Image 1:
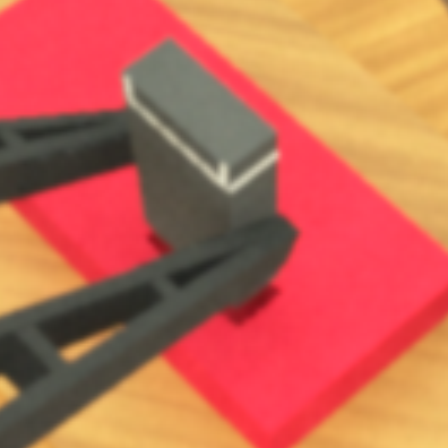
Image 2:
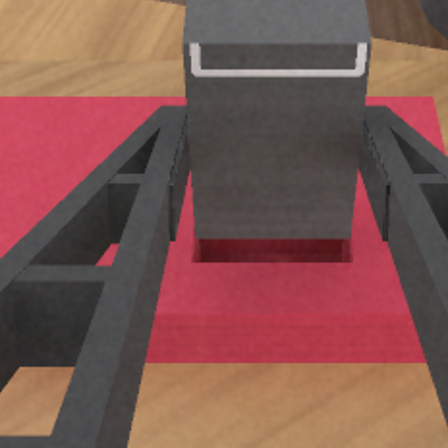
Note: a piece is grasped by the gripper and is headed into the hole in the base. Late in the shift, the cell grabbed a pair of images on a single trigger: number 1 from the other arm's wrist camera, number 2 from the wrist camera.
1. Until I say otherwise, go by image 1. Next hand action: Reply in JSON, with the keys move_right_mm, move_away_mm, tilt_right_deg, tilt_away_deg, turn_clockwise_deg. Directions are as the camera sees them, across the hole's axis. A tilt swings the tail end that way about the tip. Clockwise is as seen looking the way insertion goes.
{"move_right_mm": 0.0, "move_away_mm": 0.0, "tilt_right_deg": 0, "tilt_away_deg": 0, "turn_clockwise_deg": 0}
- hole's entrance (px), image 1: x=212, y=264
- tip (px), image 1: x=211, y=248
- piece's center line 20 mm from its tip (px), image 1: x=204, y=175
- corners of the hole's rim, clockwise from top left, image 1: x=144, y=237, x=188, y=203, x=282, y=291, x=237, y=327
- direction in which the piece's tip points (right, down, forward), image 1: [0.00, 0.41, 0.91]
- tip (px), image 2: x=272, y=213
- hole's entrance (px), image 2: x=271, y=233
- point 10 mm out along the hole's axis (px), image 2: x=272, y=190
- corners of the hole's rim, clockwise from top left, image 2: x=197, y=207, x=345, y=208, x=351, y=260, x=193, y=260
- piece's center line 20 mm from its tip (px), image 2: x=274, y=118
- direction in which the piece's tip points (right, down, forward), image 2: [0.00, 0.78, 0.63]
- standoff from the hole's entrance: 4.9 mm
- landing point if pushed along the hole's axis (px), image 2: x=271, y=233
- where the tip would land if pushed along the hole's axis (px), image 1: x=212, y=264
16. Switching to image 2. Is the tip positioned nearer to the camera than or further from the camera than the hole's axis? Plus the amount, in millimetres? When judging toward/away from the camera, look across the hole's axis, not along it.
0.0 mm
